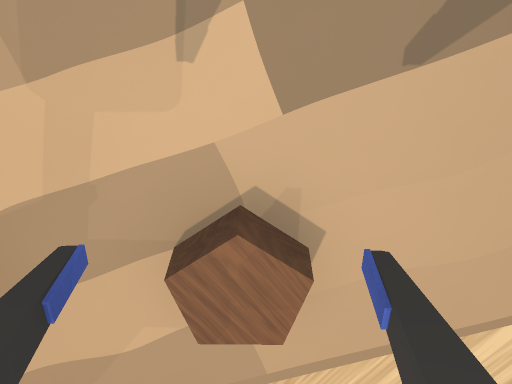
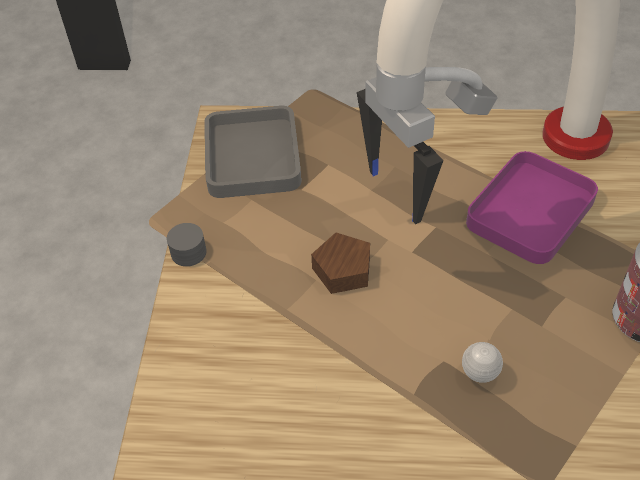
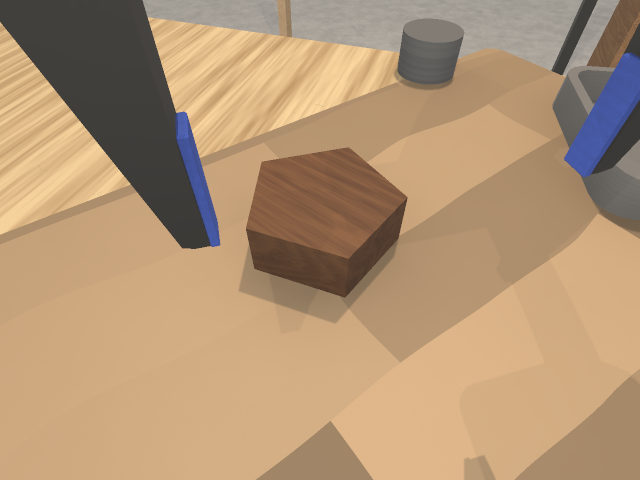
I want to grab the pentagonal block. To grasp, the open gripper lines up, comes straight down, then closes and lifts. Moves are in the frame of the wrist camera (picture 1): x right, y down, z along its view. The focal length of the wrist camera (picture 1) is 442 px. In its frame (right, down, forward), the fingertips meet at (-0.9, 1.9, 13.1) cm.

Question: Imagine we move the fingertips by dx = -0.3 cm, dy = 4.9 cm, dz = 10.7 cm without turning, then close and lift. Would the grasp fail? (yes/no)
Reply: no

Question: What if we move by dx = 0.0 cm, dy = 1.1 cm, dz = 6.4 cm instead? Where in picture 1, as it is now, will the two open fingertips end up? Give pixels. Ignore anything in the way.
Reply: (142, 257) and (327, 260)

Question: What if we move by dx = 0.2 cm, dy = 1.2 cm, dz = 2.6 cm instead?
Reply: (120, 276) and (350, 280)

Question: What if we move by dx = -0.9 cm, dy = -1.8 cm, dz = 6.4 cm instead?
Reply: (121, 192) and (306, 195)

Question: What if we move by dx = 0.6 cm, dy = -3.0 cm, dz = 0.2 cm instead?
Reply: (109, 153) and (380, 157)

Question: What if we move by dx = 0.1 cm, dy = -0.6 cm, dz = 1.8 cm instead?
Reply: (110, 227) and (352, 231)

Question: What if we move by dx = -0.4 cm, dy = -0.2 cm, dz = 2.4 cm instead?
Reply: (100, 237) and (333, 241)
